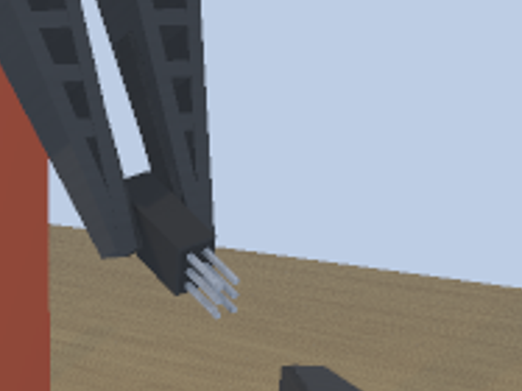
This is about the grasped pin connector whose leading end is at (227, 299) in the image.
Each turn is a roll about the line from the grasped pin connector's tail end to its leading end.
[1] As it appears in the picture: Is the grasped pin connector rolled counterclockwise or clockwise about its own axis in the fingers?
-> counterclockwise
